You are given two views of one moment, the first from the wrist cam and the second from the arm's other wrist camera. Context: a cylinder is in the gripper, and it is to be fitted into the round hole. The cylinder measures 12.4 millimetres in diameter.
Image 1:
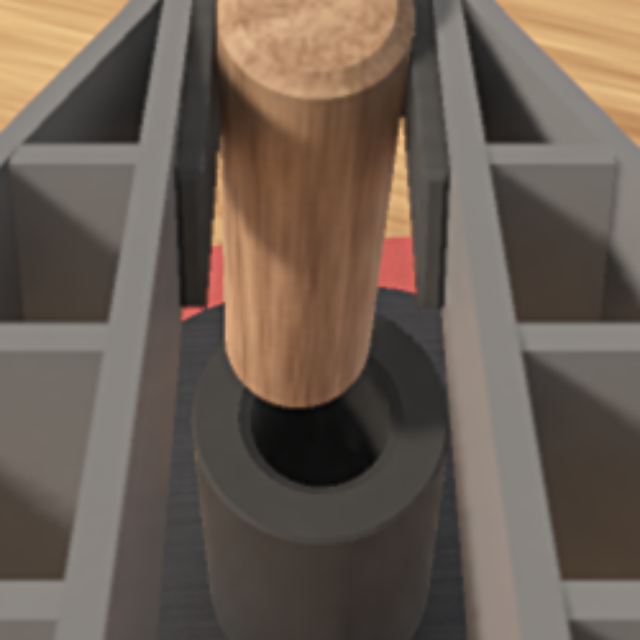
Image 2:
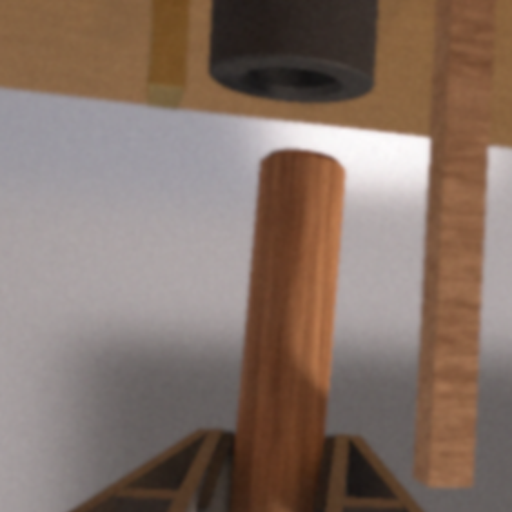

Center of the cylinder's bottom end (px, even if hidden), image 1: (297, 342)
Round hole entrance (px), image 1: (320, 414)
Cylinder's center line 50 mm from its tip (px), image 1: (314, 41)
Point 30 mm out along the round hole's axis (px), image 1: (322, 244)
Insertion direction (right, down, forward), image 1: [0.00, 0.66, 0.75]
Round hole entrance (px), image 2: (292, 82)
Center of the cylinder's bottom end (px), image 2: (303, 158)
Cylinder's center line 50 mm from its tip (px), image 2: (274, 510)
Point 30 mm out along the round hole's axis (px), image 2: (281, 294)
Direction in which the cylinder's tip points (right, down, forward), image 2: [0.07, -0.99, 0.09]
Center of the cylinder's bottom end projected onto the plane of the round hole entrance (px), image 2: (307, 87)
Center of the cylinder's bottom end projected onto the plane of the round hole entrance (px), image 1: (298, 395)
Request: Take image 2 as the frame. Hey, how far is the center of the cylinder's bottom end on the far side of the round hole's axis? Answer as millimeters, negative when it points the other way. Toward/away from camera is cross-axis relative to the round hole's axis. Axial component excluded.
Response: 2
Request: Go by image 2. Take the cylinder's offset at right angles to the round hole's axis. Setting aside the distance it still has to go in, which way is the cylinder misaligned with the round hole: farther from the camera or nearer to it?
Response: Farther
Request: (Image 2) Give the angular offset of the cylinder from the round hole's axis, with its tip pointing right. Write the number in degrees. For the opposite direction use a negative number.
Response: 2
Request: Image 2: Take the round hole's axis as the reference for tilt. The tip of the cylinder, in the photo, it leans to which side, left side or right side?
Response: right
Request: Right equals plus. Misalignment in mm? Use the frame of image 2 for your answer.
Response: 2 mm
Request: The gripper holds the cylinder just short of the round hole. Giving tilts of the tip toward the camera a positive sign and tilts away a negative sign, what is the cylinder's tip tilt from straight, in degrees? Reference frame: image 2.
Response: -5°
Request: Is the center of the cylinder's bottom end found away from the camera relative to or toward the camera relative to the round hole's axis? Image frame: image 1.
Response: Away
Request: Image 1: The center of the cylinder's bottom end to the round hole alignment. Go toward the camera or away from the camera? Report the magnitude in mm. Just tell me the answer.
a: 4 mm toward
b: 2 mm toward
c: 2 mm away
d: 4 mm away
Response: b
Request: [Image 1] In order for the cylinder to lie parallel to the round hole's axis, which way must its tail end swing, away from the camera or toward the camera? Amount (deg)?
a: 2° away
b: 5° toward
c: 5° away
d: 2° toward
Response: c
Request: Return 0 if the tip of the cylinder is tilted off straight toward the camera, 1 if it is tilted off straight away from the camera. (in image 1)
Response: 1
